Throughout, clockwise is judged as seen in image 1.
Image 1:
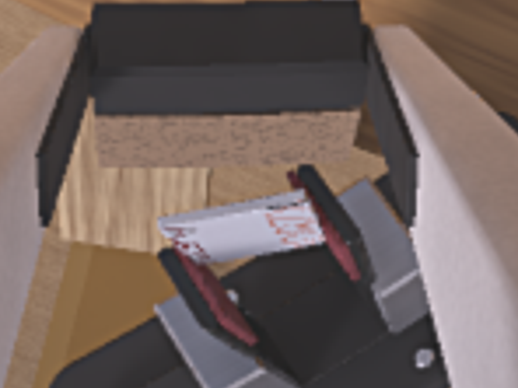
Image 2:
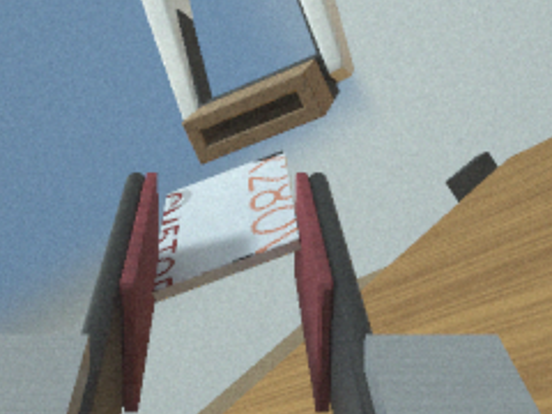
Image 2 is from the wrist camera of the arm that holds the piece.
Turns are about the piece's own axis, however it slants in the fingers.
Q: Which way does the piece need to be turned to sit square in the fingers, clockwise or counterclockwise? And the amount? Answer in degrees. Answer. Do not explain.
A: Counterclockwise, 22°

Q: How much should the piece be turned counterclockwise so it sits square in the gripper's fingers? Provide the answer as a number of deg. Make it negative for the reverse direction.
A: 22
